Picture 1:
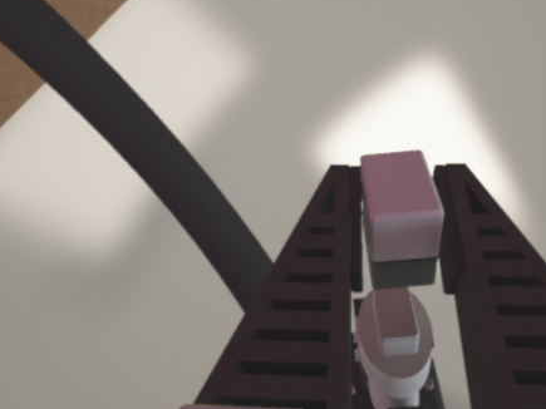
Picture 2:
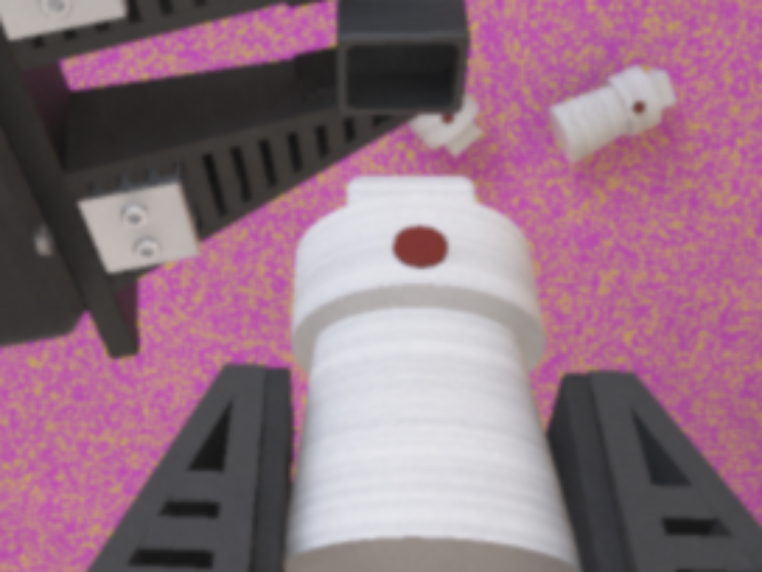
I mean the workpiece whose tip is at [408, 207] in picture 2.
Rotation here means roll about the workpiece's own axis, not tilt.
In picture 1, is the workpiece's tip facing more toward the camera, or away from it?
toward
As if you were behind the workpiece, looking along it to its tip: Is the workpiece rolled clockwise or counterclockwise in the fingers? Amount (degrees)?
0.0°
